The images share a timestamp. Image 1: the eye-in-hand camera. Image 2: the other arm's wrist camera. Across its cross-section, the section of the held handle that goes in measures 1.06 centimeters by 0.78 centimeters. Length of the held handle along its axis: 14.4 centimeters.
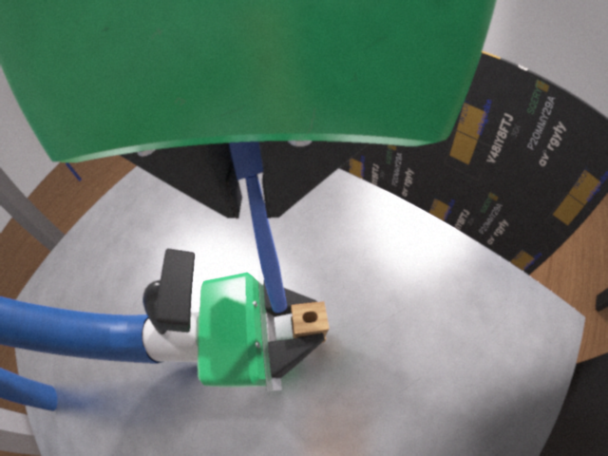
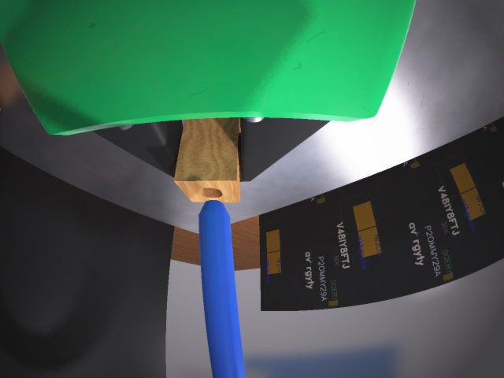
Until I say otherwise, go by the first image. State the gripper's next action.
Swing the held handle's rear end 2° right and 5° toward the camera, pivoting on its leading end. Roll it 18° clockwise, as seen from its rear end. Shift the held handle 22.2 mm right and 3.3 mm toward the camera. Then push it straight in.

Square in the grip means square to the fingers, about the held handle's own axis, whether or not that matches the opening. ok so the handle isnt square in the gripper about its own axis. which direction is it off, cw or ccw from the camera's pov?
ccw

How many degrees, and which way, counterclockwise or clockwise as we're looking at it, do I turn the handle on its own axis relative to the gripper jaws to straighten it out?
24 degrees clockwise

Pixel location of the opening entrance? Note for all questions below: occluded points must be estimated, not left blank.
(310, 317)

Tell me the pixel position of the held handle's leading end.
(280, 309)

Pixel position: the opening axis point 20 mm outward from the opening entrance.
(311, 309)

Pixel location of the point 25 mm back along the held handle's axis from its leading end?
(276, 293)

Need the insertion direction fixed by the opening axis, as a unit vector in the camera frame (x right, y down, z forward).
[-0.01, 0.61, 0.79]

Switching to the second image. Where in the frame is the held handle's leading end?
(214, 203)

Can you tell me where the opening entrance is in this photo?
(210, 193)

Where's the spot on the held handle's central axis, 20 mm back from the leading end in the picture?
(218, 272)

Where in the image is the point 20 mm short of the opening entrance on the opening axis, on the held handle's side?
(208, 241)

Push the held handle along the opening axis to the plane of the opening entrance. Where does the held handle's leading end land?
(216, 170)

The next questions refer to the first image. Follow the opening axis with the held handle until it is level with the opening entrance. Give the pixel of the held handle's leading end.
(281, 313)

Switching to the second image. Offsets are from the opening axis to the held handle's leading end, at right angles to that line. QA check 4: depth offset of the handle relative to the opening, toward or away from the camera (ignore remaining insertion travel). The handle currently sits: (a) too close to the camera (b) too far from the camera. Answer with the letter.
a

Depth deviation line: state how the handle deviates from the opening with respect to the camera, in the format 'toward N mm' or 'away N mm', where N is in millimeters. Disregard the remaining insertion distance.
toward 22.4 mm
